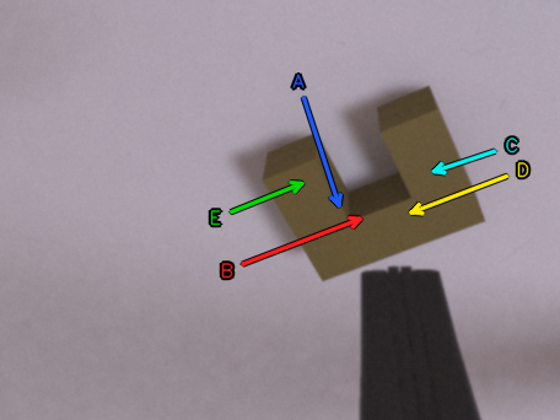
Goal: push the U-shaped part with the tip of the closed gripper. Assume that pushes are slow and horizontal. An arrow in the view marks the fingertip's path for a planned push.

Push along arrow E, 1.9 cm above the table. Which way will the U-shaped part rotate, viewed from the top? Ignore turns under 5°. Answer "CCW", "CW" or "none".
CW
